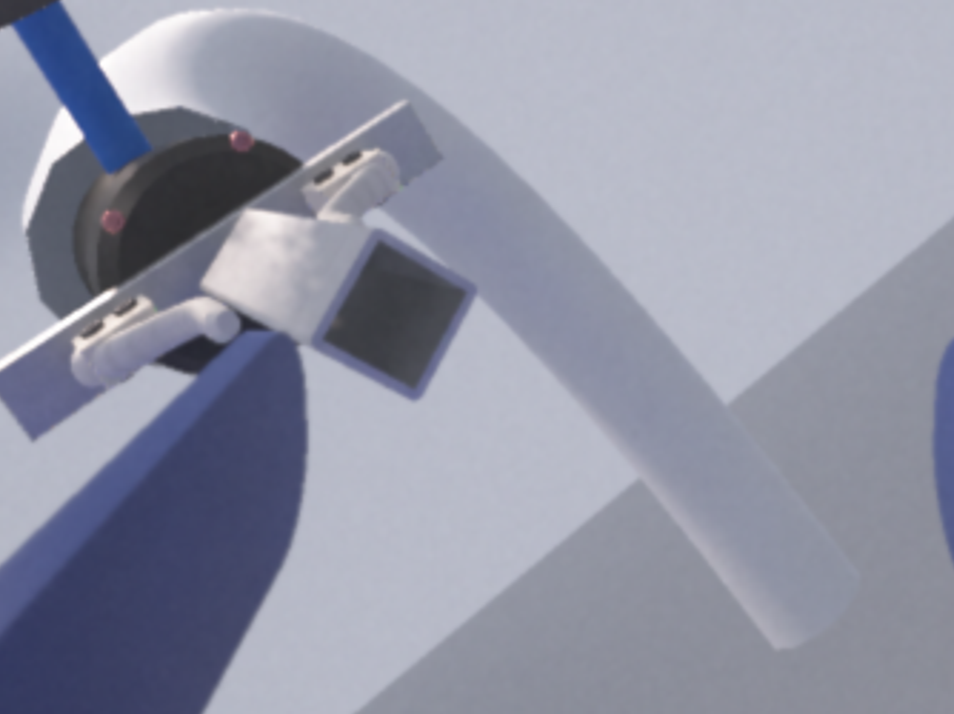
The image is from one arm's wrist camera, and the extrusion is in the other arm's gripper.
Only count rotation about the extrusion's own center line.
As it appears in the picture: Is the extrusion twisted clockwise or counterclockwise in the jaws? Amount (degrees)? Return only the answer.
counterclockwise, 26°
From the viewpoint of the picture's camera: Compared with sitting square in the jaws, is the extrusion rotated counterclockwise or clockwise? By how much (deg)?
counterclockwise, 26°
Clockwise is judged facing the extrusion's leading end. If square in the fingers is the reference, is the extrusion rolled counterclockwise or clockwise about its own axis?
counterclockwise
